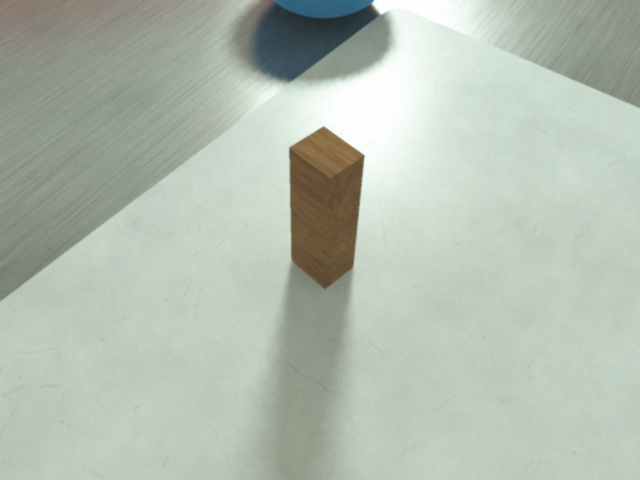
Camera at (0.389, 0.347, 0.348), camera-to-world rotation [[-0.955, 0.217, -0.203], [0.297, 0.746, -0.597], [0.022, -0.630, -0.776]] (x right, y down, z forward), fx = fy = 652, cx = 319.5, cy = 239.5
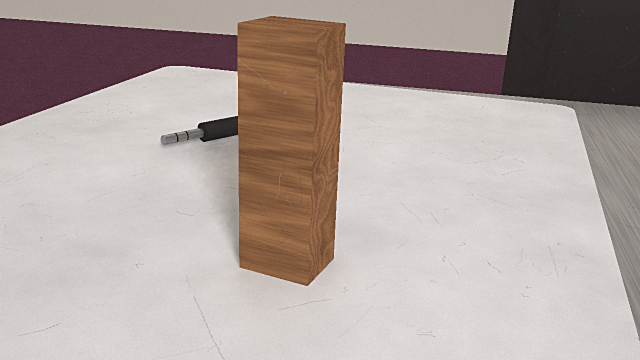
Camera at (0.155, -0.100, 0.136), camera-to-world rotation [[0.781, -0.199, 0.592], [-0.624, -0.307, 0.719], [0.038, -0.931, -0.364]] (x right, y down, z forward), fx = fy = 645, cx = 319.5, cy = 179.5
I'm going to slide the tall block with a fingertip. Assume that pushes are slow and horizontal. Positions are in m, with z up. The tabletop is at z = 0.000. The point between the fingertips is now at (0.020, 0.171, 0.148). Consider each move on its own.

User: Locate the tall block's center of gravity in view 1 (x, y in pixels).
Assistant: (324, 213)

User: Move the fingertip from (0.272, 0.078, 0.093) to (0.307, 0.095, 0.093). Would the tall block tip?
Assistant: Yes.

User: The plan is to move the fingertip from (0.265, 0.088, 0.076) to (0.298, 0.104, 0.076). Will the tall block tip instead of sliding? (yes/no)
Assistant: yes
